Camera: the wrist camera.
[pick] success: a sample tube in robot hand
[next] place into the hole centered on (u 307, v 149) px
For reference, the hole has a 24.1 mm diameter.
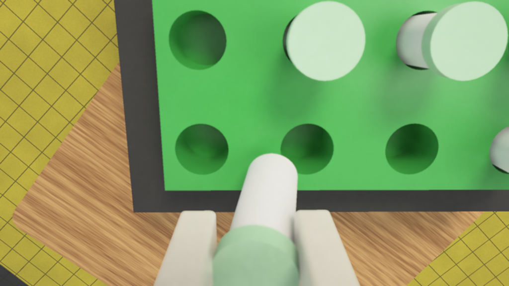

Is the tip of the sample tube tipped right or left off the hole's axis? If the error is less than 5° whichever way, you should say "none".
right

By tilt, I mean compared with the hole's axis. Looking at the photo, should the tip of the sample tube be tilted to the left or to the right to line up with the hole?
To the left.

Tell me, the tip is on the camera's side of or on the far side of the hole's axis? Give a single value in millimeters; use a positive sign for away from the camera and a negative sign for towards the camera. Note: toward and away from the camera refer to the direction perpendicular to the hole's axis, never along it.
2.8

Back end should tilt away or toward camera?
toward
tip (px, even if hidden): (272, 175)
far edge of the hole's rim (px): (314, 173)
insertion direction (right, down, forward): [-0.01, -0.27, 0.96]
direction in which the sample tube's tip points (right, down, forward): [0.13, -0.40, 0.91]
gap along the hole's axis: 11.4 mm
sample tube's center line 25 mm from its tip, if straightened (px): (276, 199)
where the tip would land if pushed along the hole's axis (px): (271, 166)
